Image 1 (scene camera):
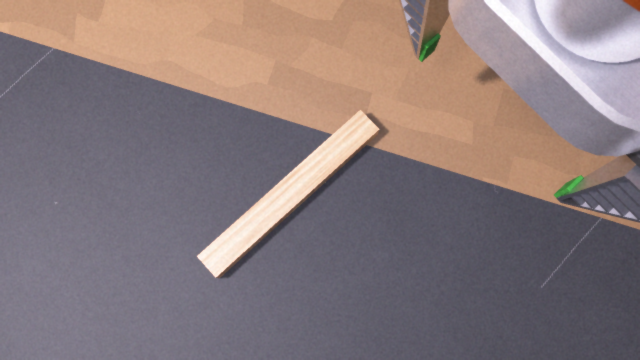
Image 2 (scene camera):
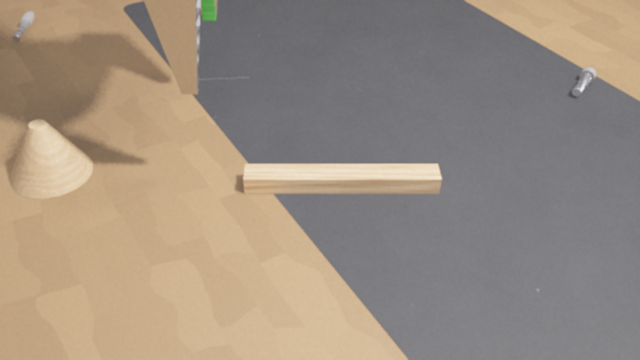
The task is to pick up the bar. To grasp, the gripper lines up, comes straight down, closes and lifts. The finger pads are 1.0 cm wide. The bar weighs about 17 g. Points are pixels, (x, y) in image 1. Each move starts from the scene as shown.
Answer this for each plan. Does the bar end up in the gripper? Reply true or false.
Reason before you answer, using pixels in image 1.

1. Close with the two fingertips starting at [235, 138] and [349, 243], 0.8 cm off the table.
Way in: clear.
The fingers overlap it by 0.5 cm from their tips.
Width at the pads: 1.7 cm
Once gripped, the pads press on it head-on.
Weight: about 17 g
Center of mass: [290, 193], 0.2 cm horizontally from the middle of where it's gripped
The pads can hold that.
Answer: true

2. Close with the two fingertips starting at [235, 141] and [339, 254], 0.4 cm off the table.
Way in: clear.
The fingers overlap it by 0.8 cm from their tips.
Width at the pads: 1.6 cm
Once gripped, the pads press on it head-on.
Weight: about 17 g
Center of mass: [290, 193], 0.3 cm horizontally from the middle of where it's gripped
The pads can hold that.
Answer: true

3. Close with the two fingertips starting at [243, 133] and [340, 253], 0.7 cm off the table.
Way in: clear.
The fingers overlap it by 0.5 cm from their tips.
Width at the pads: 1.7 cm
Once gripped, the pads press on it head-on.
Weight: about 17 g
Center of mass: [290, 193], 0.1 cm horizontally from the middle of where it's gripped
The pads can hold that.
Answer: true

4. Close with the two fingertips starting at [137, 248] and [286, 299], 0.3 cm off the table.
Way in: clear.
The fingers overlap it by 1.0 cm from their tips.
They meet a corner or a slope.
That's too steep for friction to hold.
Answer: false

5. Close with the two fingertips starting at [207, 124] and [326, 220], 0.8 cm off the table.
Way in: clear.
The fingers overlap it by 0.4 cm from their tips.
Width at the pads: 1.6 cm
Once gripped, the pads press on it head-on.
Weight: about 17 g
Center of mass: [290, 193], 0.1 cm horizontally from the middle of where it's gripped
The pads can hold that.
Answer: true

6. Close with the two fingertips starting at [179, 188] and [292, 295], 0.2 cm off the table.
Way in: clear.
The fingers overlap it by 1.0 cm from their tips.
Width at the pads: 1.7 cm
Once gripped, the pads press on it about 5° from head-on.
Weight: about 17 g
Center of mass: [290, 193], 4.5 cm horizontally from the middle of where it's gripped
The pads can hold that.
Answer: true

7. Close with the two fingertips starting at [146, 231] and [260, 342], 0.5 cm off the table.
Way in: clear.
Between the pads: nothing. They close 0.5 cm to the side of it.
Answer: false

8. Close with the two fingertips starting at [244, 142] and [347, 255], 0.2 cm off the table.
Way in: clear.
The fingers overlap it by 1.0 cm from their tips.
Width at the pads: 1.7 cm
Once gripped, the pads press on it head-on.
Weight: about 17 g
Center of mass: [290, 193], 0.0 cm horizontally from the middle of where it's gripped
The pads can hold that.
Answer: true
